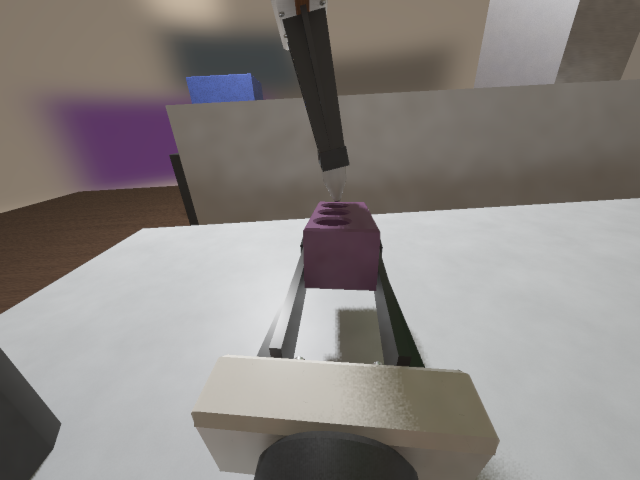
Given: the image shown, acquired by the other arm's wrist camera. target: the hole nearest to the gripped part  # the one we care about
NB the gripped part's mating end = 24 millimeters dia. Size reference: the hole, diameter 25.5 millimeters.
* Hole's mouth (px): (335, 205)
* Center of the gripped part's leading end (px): (337, 201)
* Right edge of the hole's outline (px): (347, 205)
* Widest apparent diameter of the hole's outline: 25 px
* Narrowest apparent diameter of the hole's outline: 4 px
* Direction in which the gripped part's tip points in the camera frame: [0.11, 0.99, -0.04]
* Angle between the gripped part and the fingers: 22°
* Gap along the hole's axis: 4.0 mm
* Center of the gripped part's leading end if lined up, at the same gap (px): (335, 201)
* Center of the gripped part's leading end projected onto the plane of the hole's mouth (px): (337, 205)
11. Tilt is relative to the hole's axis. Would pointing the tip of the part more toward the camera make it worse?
Yes
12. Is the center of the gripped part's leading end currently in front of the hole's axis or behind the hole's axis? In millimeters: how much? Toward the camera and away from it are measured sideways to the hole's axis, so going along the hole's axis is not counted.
Can't tell exactly from this view: somewhere between 9.0 mm in front and 15.0 mm behind. I'd look again from closer, or from another side.
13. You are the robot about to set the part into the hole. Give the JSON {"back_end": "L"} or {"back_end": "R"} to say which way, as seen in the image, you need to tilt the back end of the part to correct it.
{"back_end": "R"}
